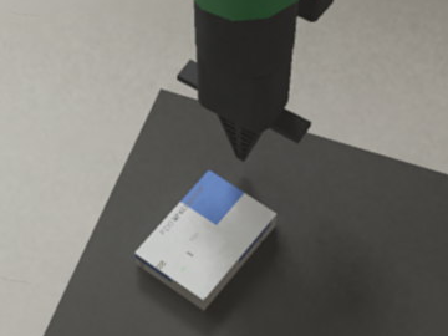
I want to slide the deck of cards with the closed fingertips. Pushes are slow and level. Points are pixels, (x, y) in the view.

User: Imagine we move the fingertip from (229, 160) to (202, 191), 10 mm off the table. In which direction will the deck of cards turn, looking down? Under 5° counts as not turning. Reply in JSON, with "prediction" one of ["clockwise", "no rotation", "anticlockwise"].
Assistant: {"prediction": "anticlockwise"}
